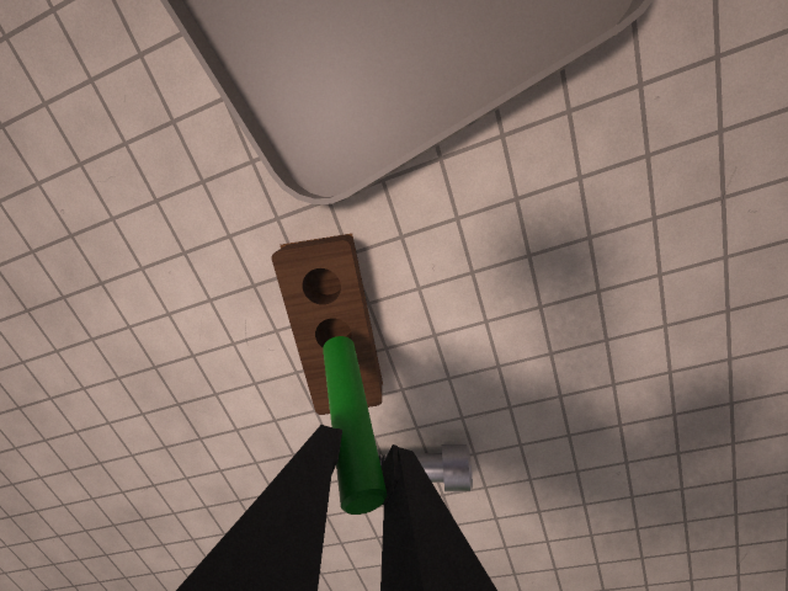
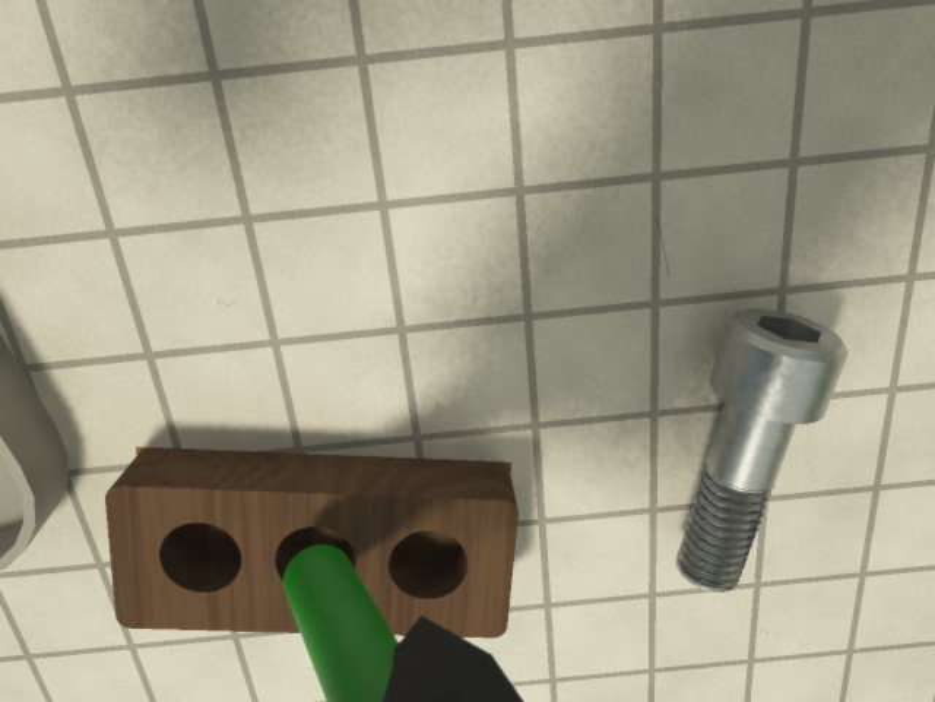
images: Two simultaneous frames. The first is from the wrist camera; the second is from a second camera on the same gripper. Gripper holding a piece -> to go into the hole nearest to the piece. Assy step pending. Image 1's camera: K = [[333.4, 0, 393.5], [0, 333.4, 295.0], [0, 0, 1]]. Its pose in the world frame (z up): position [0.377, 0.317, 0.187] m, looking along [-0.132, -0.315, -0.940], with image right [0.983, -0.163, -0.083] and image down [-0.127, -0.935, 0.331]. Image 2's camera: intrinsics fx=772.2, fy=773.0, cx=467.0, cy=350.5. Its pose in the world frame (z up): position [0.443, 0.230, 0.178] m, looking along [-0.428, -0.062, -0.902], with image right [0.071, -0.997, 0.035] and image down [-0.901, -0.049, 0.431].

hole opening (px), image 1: [333, 335]
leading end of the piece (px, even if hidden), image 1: [338, 345]
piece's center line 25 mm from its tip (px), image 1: [345, 388]
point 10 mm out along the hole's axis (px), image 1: [330, 344]
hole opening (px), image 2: [315, 561]
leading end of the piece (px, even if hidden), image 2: [316, 574]
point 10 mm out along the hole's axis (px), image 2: [308, 588]
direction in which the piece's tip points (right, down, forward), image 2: [-0.38, -0.16, 0.91]
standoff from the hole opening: 9.7 mm
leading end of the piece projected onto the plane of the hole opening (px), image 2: [322, 549]
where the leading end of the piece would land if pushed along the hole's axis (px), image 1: [340, 337]

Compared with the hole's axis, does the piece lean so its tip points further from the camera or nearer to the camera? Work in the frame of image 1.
nearer

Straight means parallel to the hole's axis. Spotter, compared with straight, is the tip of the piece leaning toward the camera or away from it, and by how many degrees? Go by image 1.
Toward the camera, 14°

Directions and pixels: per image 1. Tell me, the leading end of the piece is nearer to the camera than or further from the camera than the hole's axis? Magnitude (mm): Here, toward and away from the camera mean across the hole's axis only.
0.0 mm

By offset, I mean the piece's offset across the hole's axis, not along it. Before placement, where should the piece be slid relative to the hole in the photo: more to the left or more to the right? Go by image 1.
It should be slid more to the left.

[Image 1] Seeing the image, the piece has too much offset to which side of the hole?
The right

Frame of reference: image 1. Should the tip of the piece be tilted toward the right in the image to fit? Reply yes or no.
yes

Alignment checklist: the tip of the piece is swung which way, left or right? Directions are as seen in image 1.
left
